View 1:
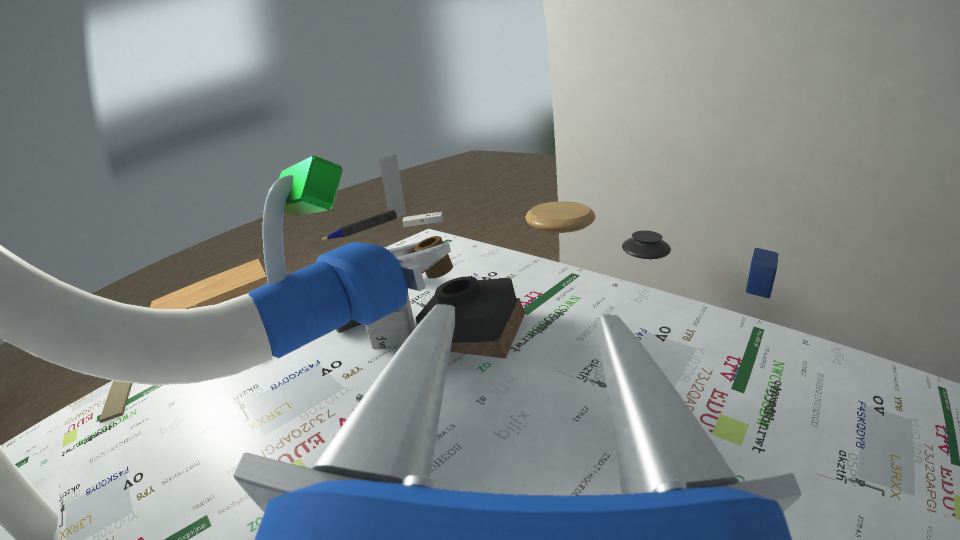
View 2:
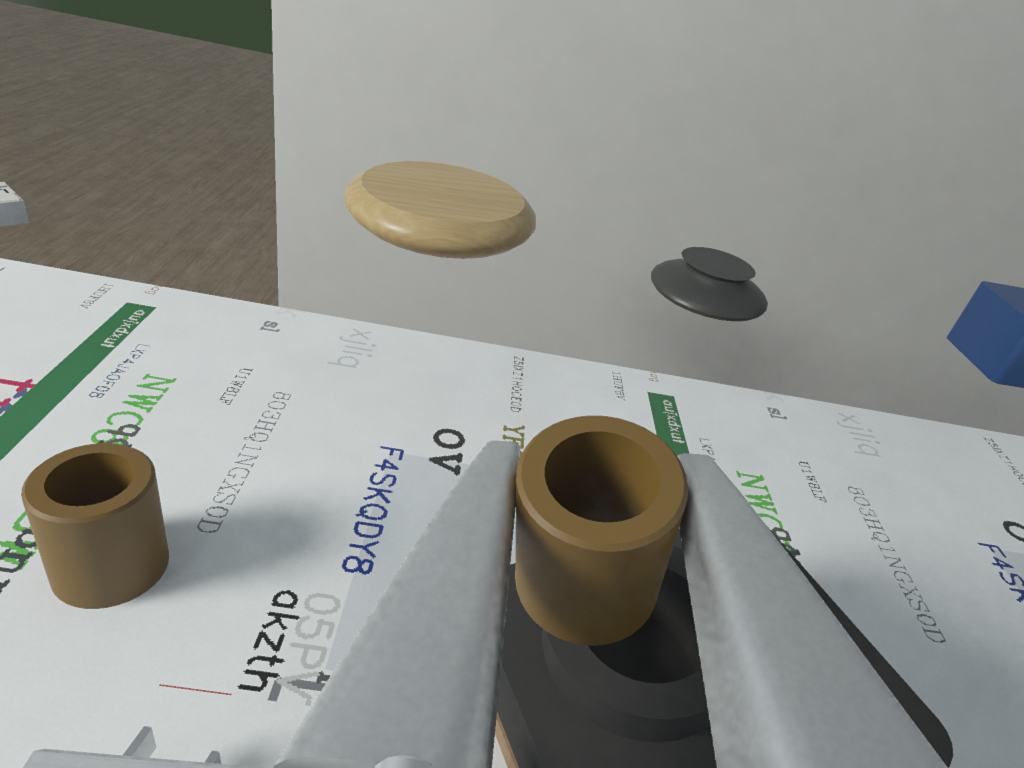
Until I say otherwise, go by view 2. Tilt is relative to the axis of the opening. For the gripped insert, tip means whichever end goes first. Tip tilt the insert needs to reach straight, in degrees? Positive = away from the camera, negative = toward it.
-6°
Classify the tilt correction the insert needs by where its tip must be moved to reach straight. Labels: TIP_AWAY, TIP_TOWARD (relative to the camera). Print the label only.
TIP_TOWARD
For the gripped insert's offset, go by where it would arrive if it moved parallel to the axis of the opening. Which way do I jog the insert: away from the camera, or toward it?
away
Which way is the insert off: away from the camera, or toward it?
toward
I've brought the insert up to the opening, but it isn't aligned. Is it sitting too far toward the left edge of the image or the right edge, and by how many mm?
The left edge, 11.4 mm
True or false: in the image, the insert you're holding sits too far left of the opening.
True
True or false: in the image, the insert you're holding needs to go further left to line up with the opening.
False
